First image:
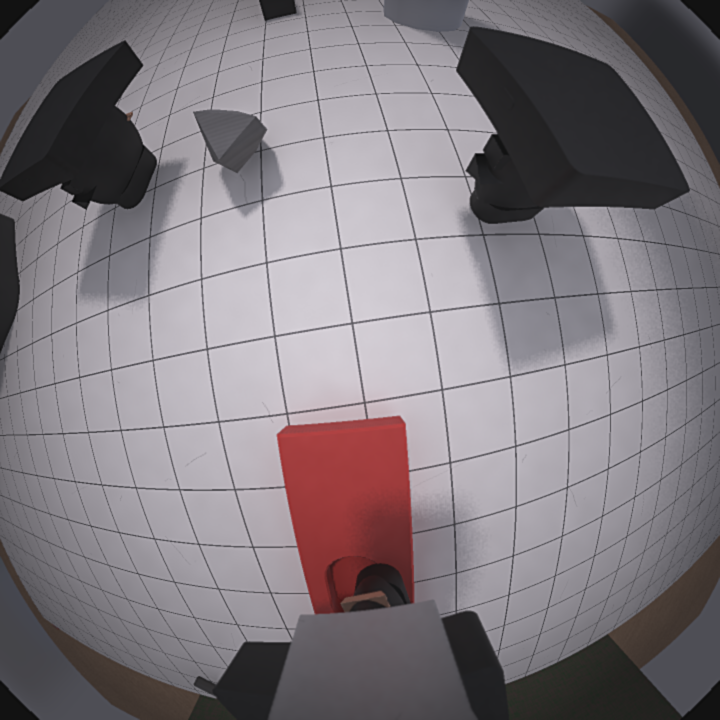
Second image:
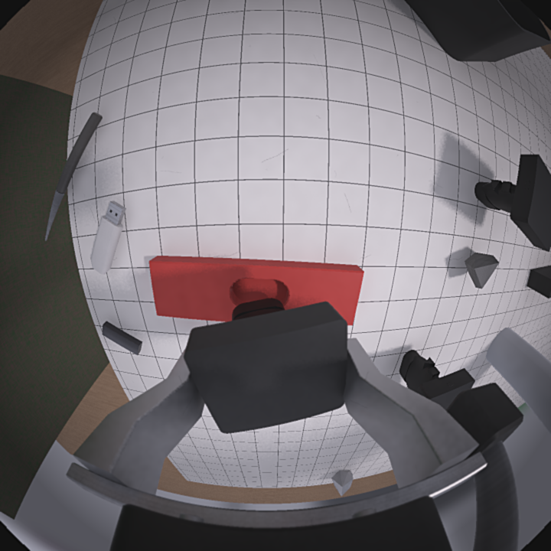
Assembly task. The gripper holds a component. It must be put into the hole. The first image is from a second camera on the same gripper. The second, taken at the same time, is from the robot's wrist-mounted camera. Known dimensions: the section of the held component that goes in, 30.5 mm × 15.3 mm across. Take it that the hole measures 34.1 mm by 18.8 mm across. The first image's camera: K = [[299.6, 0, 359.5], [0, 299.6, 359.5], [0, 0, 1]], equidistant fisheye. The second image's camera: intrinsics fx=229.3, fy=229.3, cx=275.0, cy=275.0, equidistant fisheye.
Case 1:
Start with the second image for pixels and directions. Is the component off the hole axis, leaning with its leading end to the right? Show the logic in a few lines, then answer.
Leading end at (257, 311)
50 mm back along its center line: (270, 366)
If it were straight, that would be at (252, 371)
The difference has a component of 17.7 px to the right
At about 2.5 px/mm, that's 17.7 / 2.5 = 7.1 mm
Its rear end leans asin(7.1 / 50) = 8° that way, so its leading end points to the left
So: no
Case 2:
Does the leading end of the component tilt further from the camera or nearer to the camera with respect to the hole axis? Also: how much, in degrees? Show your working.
Leading end at (257, 311)
50 mm back along its center line: (270, 366)
If it were straight, that would be at (252, 371)
The difference has a component of 5.3 px nearer to the camera
At about 1.77 px/mm, that's 5.3 / 1.77 = 3.0 mm
Its rear end leans asin(3.0 / 50) = 3° that way, so its leading end points further from the camera
So: 3° further
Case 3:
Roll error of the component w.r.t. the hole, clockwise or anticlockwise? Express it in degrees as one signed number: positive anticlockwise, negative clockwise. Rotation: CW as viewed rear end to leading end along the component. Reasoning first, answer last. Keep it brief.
Across its leading end, its midline runs from (233, 316) to (281, 306)
Matched to the hole, that would run from (233, 311) to (281, 311)
So it's rolled about 11° anticlockwise
So: 11
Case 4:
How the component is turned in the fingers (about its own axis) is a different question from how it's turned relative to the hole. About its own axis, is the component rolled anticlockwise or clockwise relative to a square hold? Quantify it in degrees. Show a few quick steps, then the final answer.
Across its leading end, its midline runs from (233, 316) to (281, 306)
Square in the fingers, that would run from (233, 313) to (281, 309)
So it's rolled about 7° anticlockwise
So: 7° anticlockwise
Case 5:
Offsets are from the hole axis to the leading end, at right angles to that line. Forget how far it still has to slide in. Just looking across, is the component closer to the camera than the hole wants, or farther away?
farther away
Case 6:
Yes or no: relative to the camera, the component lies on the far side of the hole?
Yes
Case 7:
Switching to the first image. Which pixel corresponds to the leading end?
(385, 595)
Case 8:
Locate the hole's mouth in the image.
(356, 592)
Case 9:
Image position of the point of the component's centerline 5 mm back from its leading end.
(385, 603)
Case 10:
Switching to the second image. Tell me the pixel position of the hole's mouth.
(259, 294)
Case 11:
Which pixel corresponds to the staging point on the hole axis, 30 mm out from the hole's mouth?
(256, 322)
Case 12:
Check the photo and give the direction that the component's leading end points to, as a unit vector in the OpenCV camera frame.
[-0.17, -0.30, 0.94]
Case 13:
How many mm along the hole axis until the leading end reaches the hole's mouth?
2.4 mm
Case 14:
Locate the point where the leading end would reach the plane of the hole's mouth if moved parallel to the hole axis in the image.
(257, 309)
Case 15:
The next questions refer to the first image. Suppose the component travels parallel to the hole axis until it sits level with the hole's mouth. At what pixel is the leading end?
(384, 590)
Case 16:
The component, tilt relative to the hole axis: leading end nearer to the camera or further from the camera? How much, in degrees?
8° further
